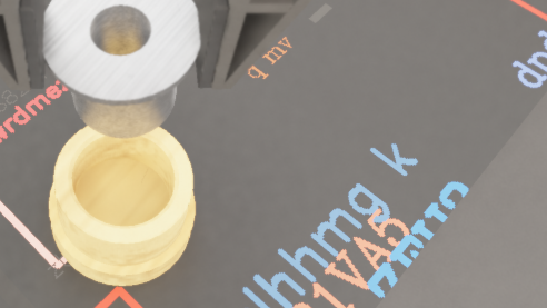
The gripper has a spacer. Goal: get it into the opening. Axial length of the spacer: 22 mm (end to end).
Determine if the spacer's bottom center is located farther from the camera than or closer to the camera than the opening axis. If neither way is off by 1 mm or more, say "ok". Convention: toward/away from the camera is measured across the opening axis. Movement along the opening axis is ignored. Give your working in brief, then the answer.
Bottom at (124, 91), opening at (123, 175)
Gap along the axis ≈ 17.1 mm
Pushed straight in, it lands at (122, 133)
Its miss has a component of 42.7 px farther from the camera
Scale that way ≈ 3.95 px/mm
Offset = 42.7 / 3.95 = 10.8 mm
Answer: Farther
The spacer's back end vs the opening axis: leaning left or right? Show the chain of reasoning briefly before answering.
Bottom at (124, 91)
20 mm back along its center line: (120, 37)
If it were straight, that would be at (126, 31)
The difference has a component of 5.8 px left
At about 5.47 px/mm, that's 5.8 / 5.47 = 1.1 mm
Its back end leans asin(1.1 / 20) = 3° that way, so its bottom points right
Answer: Left
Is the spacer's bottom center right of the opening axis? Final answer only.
No
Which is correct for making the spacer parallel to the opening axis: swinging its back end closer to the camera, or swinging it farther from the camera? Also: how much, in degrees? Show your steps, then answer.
Bottom at (124, 91)
20 mm back along its center line: (120, 37)
If it were straight, that would be at (126, 31)
The difference has a component of 5.7 px closer to the camera
At about 4.31 px/mm, that's 5.7 / 4.31 = 1.3 mm
Its back end leans asin(1.3 / 20) = 4° that way, so its bottom points farther from the camera
Answer: 4° farther
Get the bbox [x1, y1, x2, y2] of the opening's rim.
[71, 131, 175, 224]
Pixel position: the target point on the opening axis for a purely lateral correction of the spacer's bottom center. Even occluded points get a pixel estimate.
(125, 137)
